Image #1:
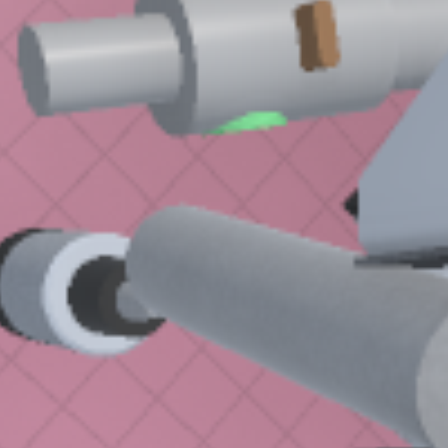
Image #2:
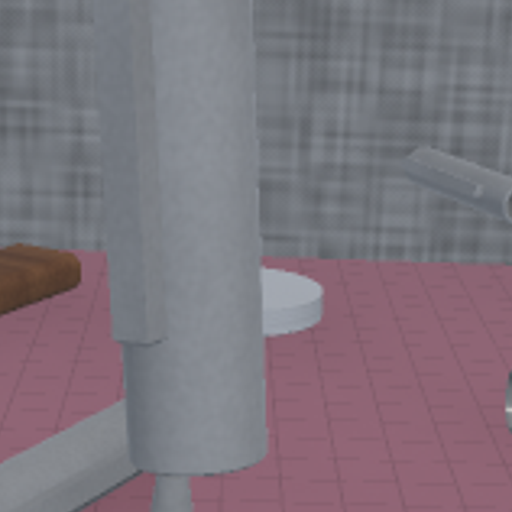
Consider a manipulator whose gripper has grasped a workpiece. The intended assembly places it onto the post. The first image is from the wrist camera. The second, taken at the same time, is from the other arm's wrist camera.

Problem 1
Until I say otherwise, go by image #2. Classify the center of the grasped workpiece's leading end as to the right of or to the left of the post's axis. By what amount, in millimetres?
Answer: 2.1 mm right

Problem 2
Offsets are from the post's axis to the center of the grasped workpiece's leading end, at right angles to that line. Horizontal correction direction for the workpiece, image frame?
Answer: left

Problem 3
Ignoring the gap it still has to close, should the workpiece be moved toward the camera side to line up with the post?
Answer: No

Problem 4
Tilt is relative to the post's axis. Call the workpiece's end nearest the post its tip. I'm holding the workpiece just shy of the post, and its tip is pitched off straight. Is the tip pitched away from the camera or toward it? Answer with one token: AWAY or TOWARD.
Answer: TOWARD

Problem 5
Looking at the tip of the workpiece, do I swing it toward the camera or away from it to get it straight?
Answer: Away

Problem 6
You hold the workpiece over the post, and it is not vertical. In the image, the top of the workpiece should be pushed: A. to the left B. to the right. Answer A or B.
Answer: B

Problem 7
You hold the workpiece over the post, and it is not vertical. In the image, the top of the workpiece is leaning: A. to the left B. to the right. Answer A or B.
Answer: A
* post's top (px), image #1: (157, 303)
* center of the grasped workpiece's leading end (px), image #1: (179, 262)
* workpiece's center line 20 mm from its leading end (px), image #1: (264, 294)
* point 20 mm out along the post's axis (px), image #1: (238, 317)
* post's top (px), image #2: (172, 472)
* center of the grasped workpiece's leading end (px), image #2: (197, 457)
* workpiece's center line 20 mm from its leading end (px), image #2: (186, 219)
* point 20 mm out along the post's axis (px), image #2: (177, 247)
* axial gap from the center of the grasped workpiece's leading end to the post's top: 3.1 mm
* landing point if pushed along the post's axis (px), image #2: (196, 490)
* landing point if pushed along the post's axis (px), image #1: (168, 261)

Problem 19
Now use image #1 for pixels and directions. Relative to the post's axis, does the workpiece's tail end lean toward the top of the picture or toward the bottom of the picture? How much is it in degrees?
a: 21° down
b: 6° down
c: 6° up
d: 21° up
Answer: b

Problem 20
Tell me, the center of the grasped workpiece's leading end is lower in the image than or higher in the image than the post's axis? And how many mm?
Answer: 4.5 mm higher
